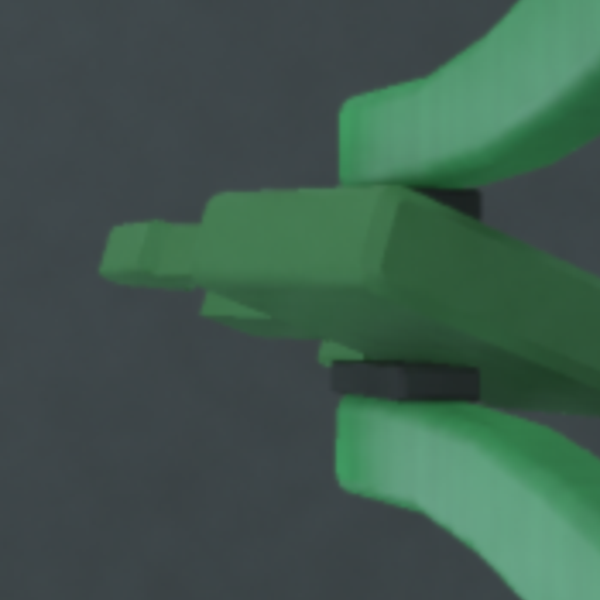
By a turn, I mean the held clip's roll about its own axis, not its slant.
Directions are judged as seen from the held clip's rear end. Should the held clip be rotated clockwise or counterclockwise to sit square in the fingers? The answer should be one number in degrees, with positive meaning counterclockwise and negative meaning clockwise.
18

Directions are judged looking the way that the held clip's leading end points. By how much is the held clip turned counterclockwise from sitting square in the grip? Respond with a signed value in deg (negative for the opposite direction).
-18

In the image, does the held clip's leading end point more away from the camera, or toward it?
Away

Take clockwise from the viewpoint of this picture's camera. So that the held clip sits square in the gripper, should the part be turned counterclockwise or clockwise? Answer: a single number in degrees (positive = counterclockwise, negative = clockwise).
18

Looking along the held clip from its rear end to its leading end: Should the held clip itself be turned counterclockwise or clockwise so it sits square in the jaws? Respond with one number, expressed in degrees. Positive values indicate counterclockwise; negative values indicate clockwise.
18
